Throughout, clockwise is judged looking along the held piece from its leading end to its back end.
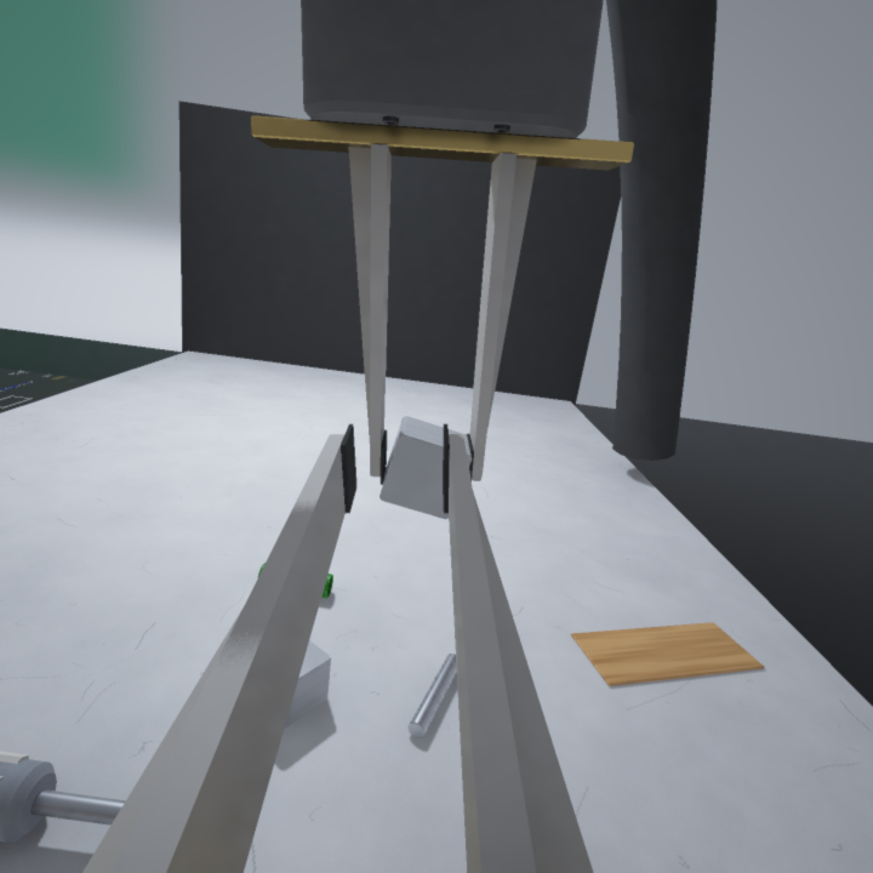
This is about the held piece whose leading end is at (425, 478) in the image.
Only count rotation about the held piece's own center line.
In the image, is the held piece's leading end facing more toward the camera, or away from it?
toward
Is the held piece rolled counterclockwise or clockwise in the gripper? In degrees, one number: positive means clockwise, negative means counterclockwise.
15
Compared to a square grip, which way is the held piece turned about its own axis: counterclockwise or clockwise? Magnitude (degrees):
clockwise, 15 degrees
